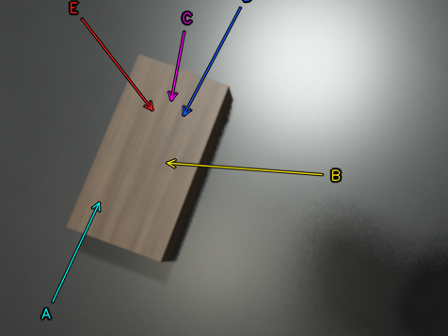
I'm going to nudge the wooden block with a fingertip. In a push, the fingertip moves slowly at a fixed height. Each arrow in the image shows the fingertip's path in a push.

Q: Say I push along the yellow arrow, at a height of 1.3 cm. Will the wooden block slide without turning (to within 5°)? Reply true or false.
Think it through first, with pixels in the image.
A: The push goes from (322, 174) to (167, 163).
In the image, it goes mostly left.
The center of mass is at (155, 159).
The push's line passes through the center of mass.
Pushing left, through the center of mass, slides it with almost no turn.
Answer: true
